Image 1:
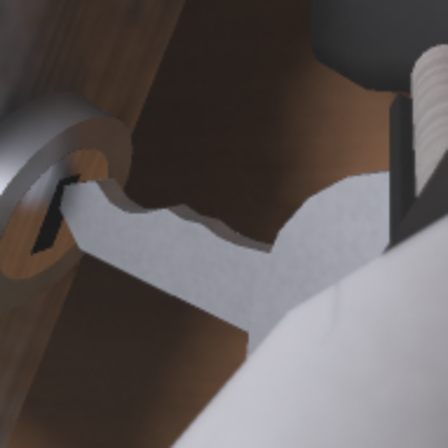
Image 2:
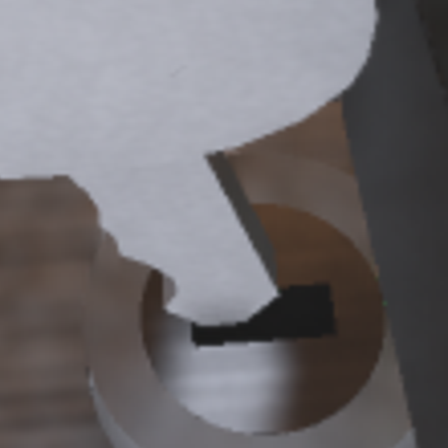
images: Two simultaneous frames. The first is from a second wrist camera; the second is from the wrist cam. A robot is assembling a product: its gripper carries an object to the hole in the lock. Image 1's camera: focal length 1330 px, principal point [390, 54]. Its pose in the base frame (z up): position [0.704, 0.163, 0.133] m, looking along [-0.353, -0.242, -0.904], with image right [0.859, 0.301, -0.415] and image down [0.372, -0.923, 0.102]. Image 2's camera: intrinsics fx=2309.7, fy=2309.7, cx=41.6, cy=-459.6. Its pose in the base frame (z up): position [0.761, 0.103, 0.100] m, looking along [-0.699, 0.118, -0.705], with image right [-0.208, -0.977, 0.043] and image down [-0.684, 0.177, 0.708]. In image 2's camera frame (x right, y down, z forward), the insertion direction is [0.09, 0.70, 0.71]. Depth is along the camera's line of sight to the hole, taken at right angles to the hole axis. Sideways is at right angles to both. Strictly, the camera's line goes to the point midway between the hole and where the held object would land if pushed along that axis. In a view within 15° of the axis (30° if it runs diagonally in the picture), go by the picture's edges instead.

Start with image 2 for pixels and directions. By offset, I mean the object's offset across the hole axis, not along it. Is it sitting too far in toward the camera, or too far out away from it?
Too far out away from it
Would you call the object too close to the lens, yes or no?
No
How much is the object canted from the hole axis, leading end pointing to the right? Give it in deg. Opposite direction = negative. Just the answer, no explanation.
11
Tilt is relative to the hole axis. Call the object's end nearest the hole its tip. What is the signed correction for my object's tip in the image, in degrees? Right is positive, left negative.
-11°
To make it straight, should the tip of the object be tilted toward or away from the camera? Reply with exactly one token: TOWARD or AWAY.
TOWARD
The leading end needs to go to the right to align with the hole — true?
yes
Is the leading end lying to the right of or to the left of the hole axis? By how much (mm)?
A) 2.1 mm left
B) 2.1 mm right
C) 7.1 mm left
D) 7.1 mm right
A
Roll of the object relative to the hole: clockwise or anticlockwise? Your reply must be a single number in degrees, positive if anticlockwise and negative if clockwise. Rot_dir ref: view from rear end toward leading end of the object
-2
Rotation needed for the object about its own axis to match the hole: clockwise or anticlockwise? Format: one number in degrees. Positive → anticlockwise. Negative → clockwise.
2
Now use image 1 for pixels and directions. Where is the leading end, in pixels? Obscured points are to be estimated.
[72, 195]
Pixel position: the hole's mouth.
[55, 214]
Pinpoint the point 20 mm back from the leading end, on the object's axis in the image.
[258, 283]
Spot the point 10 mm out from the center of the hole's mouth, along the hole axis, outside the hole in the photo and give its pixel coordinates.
[142, 275]
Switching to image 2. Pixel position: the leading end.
[222, 302]
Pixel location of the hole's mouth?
[262, 315]
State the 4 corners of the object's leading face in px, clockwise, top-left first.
[202, 282], [240, 277], [244, 321], [205, 326]
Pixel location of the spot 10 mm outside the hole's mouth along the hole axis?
[257, 224]
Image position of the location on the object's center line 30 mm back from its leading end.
[73, 47]
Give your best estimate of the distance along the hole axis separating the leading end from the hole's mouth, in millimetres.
0.4 mm
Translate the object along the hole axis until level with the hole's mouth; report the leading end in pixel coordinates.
[223, 305]
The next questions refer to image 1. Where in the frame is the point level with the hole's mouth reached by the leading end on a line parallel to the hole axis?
[68, 192]
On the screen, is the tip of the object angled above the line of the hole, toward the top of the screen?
No
